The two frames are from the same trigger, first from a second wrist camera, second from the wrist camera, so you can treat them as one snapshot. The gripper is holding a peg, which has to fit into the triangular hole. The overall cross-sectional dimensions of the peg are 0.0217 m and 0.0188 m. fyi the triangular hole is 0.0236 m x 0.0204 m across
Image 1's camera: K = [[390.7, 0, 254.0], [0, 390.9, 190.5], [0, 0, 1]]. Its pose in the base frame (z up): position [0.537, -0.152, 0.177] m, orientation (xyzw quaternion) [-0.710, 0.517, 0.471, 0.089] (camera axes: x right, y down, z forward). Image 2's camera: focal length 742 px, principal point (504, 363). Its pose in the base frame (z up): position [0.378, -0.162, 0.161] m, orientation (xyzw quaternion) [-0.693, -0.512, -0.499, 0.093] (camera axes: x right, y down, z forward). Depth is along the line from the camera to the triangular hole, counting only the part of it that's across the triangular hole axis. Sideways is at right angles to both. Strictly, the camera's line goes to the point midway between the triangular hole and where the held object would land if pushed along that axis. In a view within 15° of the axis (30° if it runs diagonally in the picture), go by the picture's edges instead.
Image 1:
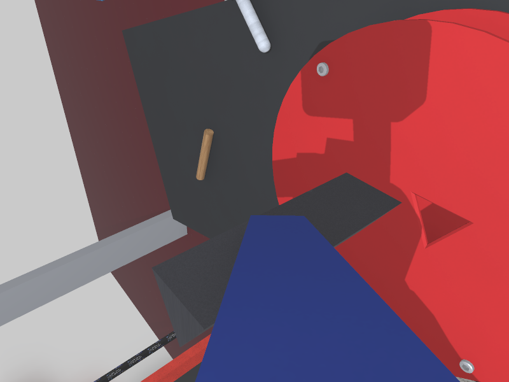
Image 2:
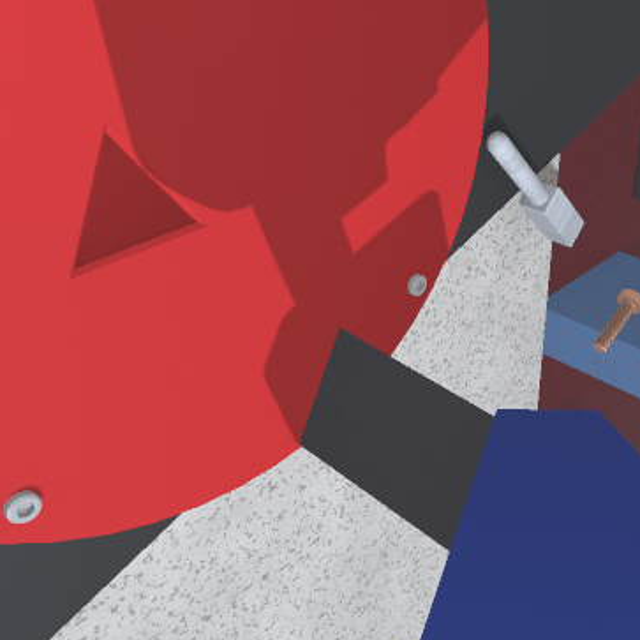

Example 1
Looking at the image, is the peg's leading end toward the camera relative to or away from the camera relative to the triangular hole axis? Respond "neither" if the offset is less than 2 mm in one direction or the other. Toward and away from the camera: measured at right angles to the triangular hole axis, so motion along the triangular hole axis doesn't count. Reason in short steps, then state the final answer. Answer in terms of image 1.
Image 1: tip at (368, 202), triangular hole at (434, 221)
Image 2: tip at (344, 386), triangular hole at (132, 210)
Let g be the gap along the axis, d the offset away from image 1's camera, and s the offset downward in image 1
s ≈ -19.3 mm
In image 1 it looks 11.2 mm out along the axis: 0.62 g + 0.78 d + 0.07 s = 11.2
In image 2 it looks 10.1 mm across the axis (down is positive): -0.95 d + 0.3 s = 10.1
Solving: g = 41.3 mm, d = -16.7 mm
Answer: toward

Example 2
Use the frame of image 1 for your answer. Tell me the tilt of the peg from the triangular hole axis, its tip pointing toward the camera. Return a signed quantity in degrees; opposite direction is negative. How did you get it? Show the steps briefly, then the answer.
If it were straight, the peg would be seen about 44° from end-on
It's seen about 42° from end-on
Its rear end leans 44 - 42 = 2° toward the camera, so its tip points away from the camera
Answer: -2

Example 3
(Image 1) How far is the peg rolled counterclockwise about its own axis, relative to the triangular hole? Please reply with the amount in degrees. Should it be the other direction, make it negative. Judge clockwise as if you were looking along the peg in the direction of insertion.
-1

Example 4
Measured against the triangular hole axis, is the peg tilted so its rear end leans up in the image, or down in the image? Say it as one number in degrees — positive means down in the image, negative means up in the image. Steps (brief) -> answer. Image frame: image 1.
Tip at (368, 202)
50 mm back along its center line: (256, 268)
If it were straight, that would be at (255, 272)
The difference has a component of 2.7 px up in the image
At about 3.81 px/mm, that's 2.7 / 3.81 = 0.7 mm
Its rear end leans asin(0.7 / 50) = 1° that way, so its tip points down in the image
Answer: -1

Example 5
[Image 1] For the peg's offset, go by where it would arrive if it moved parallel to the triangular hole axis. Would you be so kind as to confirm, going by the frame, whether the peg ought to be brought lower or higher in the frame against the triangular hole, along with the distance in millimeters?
Lower, 19.3 mm

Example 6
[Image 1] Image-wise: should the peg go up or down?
Down
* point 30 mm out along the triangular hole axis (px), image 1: (393, 253)
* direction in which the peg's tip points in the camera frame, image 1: [0.76, -0.33, 0.57]
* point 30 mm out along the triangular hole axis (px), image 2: (237, 265)
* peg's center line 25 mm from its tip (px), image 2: (451, 453)
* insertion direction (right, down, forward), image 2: [-0.79, -0.38, 0.48]
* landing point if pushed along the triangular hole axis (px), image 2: (206, 305)
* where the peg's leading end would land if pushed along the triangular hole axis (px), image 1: (431, 163)

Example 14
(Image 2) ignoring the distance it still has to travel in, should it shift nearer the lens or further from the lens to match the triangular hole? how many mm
nearer the lens, 23.9 mm

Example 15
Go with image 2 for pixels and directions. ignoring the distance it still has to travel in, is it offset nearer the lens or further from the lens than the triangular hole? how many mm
further from the lens, 23.9 mm
